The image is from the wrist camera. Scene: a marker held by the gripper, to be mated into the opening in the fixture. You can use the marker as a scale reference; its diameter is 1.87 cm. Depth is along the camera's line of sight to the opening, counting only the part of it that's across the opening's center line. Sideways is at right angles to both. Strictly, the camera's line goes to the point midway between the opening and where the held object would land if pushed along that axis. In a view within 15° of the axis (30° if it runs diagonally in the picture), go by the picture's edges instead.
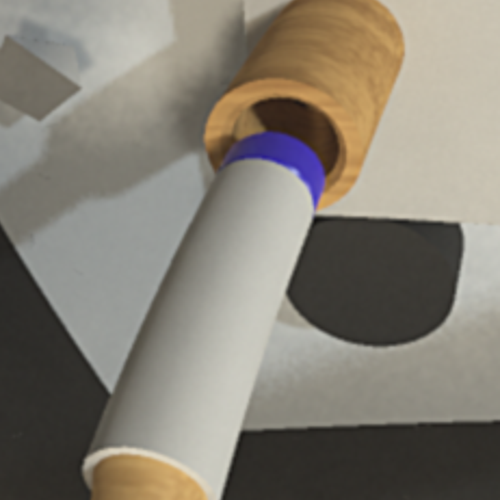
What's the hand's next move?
It's lined up and straight, so guide it straight in.
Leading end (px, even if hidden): (275, 172)
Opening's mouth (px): (282, 149)
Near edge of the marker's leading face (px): (291, 138)
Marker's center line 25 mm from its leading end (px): (232, 267)
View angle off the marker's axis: 40°
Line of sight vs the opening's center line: 38°
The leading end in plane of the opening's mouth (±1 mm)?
No
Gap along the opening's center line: 5.9 mm
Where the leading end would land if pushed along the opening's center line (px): (284, 153)
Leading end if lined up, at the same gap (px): (273, 168)
